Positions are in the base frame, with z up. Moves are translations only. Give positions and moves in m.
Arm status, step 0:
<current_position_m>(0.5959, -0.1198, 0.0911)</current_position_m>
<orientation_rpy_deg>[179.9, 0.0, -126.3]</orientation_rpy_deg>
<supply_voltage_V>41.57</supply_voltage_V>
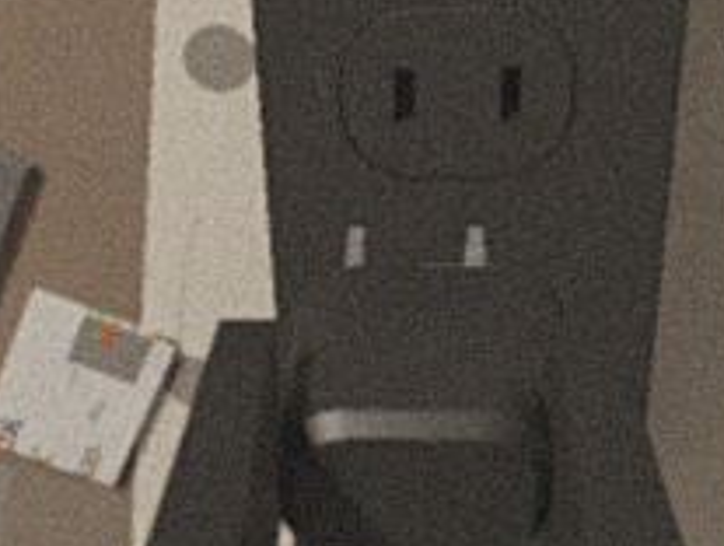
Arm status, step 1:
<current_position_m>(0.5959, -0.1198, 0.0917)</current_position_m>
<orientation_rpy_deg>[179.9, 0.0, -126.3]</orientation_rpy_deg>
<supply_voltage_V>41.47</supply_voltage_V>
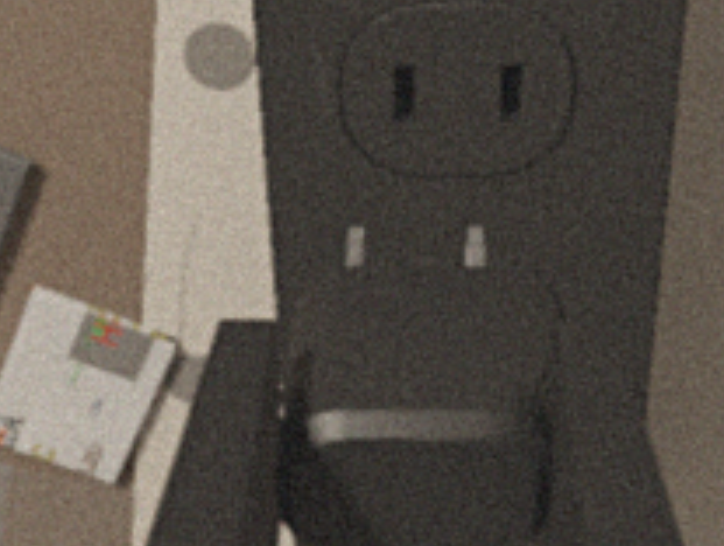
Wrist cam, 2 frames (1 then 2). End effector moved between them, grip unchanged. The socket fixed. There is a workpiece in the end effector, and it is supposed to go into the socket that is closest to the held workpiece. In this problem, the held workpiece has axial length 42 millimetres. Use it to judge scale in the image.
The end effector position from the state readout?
(0.5959, -0.1198, 0.0917)
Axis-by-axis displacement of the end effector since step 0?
(0.0000, 0.0000, 0.0006)
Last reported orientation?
[179.9, 0.0, -126.3]
